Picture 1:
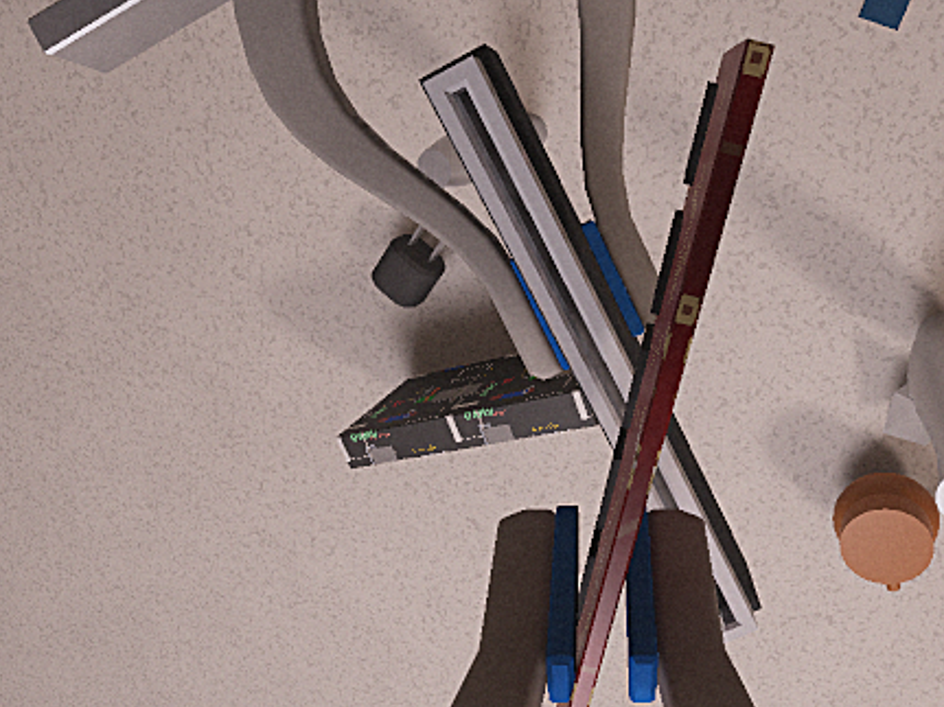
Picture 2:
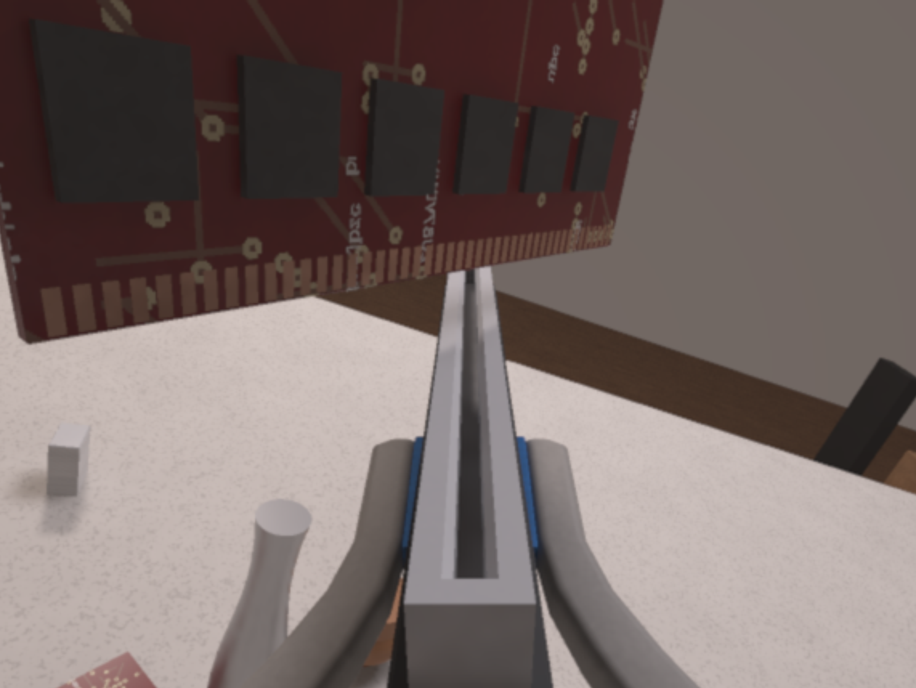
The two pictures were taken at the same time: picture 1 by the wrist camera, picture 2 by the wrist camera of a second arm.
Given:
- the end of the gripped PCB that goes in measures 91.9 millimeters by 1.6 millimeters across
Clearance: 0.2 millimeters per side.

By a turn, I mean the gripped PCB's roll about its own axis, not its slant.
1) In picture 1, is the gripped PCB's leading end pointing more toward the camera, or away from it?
Away

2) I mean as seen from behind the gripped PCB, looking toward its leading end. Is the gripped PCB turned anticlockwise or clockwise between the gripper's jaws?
Clockwise
